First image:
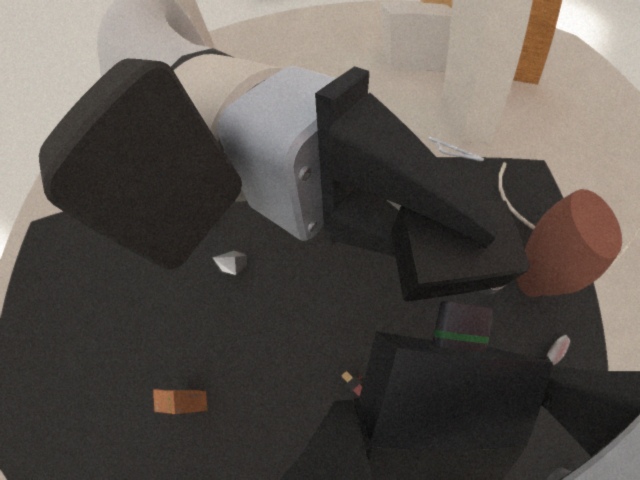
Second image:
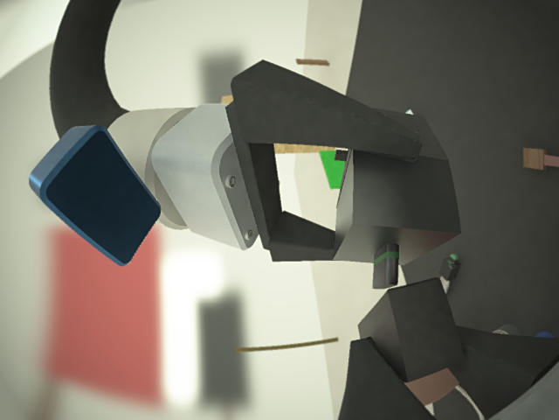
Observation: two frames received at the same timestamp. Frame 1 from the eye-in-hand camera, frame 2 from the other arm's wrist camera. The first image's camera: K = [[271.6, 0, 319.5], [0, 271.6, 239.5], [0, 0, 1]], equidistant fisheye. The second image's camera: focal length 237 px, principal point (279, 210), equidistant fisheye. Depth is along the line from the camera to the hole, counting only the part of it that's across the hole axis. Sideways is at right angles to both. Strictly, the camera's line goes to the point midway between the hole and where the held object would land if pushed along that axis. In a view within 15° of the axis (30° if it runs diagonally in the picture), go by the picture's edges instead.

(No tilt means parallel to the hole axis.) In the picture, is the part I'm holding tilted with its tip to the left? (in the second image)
Yes
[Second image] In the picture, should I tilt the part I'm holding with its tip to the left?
No
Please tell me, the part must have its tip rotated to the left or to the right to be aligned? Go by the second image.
To the right.
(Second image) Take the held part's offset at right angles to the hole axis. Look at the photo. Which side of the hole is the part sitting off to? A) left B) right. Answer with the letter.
A
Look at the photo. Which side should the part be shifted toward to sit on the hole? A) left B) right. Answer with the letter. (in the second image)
B
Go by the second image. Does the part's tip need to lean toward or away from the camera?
It needs to lean toward the camera.
